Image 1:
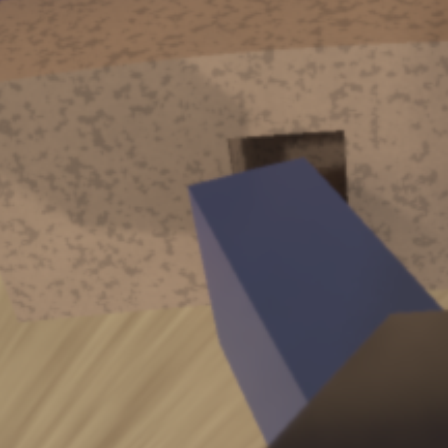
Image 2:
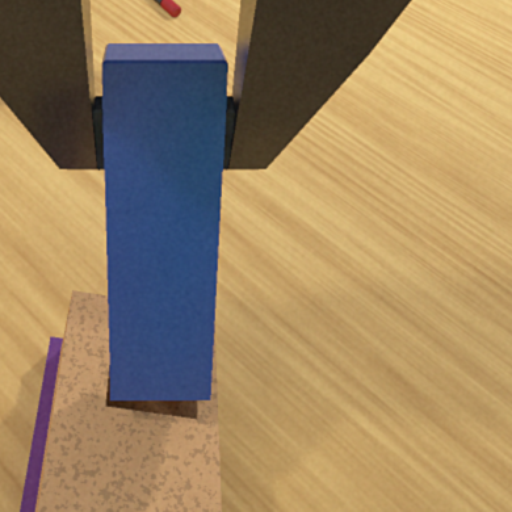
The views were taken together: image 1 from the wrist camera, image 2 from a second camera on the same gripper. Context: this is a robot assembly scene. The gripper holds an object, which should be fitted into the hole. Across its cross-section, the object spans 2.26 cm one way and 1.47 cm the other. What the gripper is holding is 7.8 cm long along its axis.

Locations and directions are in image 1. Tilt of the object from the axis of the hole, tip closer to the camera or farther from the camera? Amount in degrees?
Farther, 14 degrees
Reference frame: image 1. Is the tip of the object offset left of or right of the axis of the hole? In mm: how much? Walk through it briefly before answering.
Tip at (258, 251), hole at (292, 205)
Gap along the axis ≈ 9.5 mm
Pushed straight in, it lands at (261, 207)
Its miss has a component of 31.0 px left
Scale that way ≈ 7.46 px/mm
Offset = 31.0 / 7.46 = 4.2 mm
=> Left, 4.2 mm
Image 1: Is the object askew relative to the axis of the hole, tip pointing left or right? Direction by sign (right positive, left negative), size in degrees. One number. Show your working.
Tip at (258, 251)
20 mm back along its center line: (304, 324)
If it were straight, that would be at (251, 362)
The difference has a component of 51.5 px right
At about 9.07 px/mm, that's 51.5 / 9.07 = 5.7 mm
Its back end leans asin(5.7 / 20) = 17° that way, so its tip points left
=> -17
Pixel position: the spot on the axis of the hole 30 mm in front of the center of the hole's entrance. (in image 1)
(288, 364)
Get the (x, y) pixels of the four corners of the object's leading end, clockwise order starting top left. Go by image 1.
(191, 187), (299, 161), (318, 308), (221, 336)
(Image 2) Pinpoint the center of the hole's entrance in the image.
(152, 385)
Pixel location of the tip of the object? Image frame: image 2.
(159, 380)
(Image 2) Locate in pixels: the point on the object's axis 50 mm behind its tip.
(162, 186)
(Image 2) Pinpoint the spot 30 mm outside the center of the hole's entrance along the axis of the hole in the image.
(180, 314)
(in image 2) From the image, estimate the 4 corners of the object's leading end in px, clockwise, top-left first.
(115, 361), (203, 361), (207, 400), (113, 400)
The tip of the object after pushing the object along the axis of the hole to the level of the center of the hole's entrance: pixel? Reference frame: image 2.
(151, 400)
